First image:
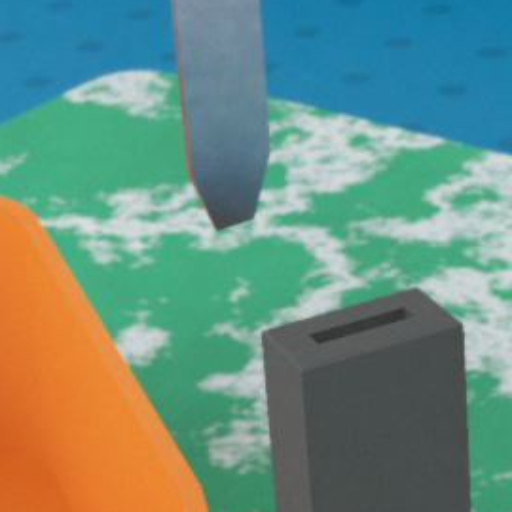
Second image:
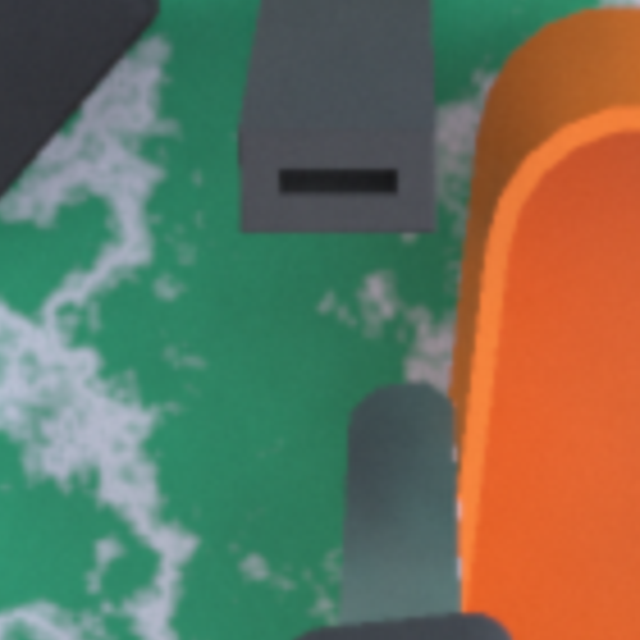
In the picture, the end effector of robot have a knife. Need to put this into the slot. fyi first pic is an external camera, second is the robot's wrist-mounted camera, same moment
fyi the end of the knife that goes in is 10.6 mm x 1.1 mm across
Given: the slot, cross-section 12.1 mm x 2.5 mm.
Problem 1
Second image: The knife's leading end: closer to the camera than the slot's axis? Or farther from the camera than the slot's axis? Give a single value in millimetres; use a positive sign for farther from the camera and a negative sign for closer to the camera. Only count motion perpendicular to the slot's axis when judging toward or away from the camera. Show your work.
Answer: The second image: leading end at (401, 386), slot at (337, 182)
The first image: leading end at (234, 224), slot at (361, 325)
Let g be the gap along the axis, d the offset away from the second image's camera, and s the offset to the right in the second image
s ≈ 7.1 mm
In the second image it looks 19.6 mm out along the axis: 0.27 g + 0.96 d - 0.04 s = 19.6
In the first image it looks 12.6 mm out along the axis: 0.88 g + 0.43 d - 0.19 s = 12.6
Solving: g = 6.6 mm, d = 18.8 mm
=> 18.8
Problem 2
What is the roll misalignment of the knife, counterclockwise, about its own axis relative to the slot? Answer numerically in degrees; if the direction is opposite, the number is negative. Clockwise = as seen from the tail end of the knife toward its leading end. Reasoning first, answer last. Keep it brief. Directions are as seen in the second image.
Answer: Across its leading end, its midline runs from (377, 388) to (426, 383)
Matched to the slot, that would run from (377, 386) to (426, 385)
So it's rolled about 6° counterclockwise
=> 6
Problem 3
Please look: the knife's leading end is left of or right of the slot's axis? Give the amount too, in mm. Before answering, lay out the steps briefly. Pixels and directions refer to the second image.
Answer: Leading end at (401, 386), slot at (337, 182)
Gap along the axis ≈ 6.5 mm
Pushed straight in, it lands at (401, 365)
Its miss has a component of 69.0 px right
Scale that way ≈ 9.68 px/mm
Offset = 69.0 / 9.68 = 7.1 mm
=> right, 7.1 mm
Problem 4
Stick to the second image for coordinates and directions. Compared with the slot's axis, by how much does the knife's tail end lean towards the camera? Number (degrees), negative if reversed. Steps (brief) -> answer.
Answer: If it were straight, the knife would be seen about 19° from end-on
It's seen about 19° from end-on
Its tail end leans 19 - 19 = 0°
=> 0
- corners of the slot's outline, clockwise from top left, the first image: (308, 334), (404, 307), (414, 316), (318, 344)
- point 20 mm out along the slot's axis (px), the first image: (351, 161)
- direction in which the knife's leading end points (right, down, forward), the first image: [0.07, 0.92, 0.39]
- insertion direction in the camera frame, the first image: [0.08, 0.92, 0.39]
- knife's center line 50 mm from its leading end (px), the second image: (401, 576)
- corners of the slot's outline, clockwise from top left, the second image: (277, 169), (397, 169), (397, 194), (278, 194)
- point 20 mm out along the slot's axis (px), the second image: (334, 240)
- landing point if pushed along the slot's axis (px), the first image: (238, 274)
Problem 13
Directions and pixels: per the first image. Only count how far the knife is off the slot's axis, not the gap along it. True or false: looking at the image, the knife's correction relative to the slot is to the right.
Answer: True
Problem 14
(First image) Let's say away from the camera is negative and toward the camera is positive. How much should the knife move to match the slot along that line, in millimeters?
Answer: +14.8 mm
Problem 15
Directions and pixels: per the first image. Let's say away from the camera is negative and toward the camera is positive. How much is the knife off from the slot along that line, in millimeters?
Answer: -14.8 mm
